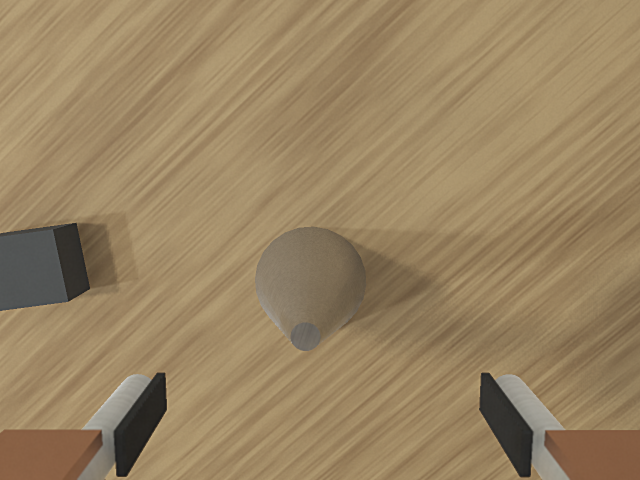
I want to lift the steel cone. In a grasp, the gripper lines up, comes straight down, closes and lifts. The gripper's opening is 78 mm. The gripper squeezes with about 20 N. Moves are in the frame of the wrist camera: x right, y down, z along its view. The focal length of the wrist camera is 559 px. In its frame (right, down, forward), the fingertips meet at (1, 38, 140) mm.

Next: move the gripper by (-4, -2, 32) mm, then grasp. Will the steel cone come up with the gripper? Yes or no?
No
